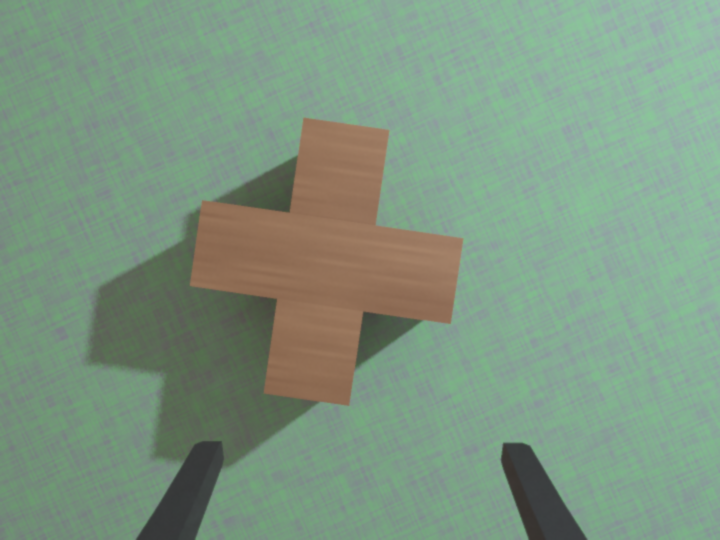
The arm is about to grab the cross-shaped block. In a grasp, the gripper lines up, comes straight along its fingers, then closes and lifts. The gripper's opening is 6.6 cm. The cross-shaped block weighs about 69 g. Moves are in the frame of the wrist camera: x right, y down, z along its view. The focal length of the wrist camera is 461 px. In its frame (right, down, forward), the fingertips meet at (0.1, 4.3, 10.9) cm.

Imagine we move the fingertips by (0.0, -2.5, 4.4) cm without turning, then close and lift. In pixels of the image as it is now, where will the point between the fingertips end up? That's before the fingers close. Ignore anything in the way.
(362, 322)

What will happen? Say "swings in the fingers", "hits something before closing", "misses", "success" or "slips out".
success

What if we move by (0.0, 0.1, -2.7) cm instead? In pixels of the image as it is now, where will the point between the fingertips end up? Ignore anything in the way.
(362, 513)

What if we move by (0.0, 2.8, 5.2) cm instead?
(361, 472)

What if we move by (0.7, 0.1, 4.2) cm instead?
(384, 405)
